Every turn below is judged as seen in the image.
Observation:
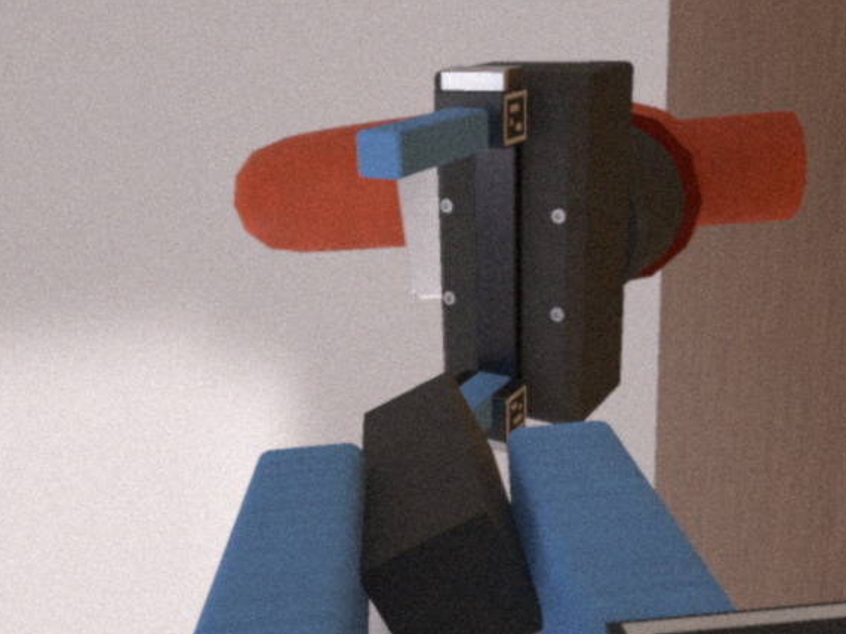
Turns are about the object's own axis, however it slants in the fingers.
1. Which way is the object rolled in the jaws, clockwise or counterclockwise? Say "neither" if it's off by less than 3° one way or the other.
counterclockwise

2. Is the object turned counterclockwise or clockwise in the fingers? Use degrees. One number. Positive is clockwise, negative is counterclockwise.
-23
